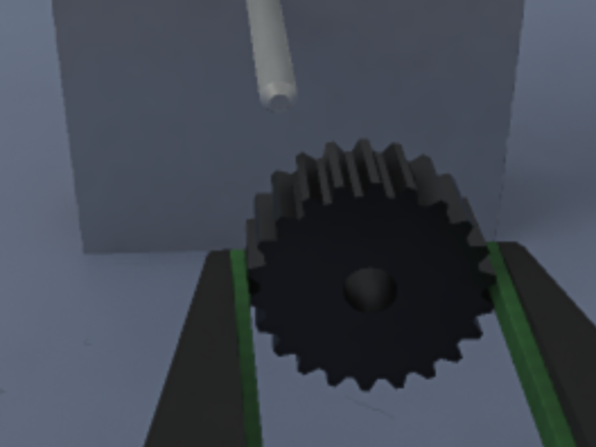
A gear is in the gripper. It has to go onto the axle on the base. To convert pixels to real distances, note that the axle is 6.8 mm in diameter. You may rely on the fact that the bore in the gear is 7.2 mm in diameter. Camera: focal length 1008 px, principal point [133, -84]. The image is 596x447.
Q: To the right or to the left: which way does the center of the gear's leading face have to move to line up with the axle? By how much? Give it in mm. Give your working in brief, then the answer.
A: Leading end at [358, 239], axle at [279, 102]
Gap along the axis ≈ 37.8 mm
Pushed straight on, it lands at [322, 81]
Its miss has a component of 46.0 px to the right
Scale that way ≈ 5.65 px/mm
Offset = 46.0 / 5.65 = 8.1 mm
=> 8.1 mm left
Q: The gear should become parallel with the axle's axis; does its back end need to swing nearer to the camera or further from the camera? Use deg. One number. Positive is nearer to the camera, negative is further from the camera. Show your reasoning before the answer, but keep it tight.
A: Leading end at [358, 239]
10 mm back along its center line: [368, 284]
If it were straight, that would be at [371, 294]
The difference has a component of 9.6 px nearer to the camera
At about 5.32 px/mm, that's 9.6 / 5.32 = 1.8 mm
Its back end leans asin(1.8 / 10) = 10° that way, so its leading end points further from the camera
=> -10
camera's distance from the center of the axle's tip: 18.6 cm
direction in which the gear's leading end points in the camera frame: [0.08, -0.29, 0.95]
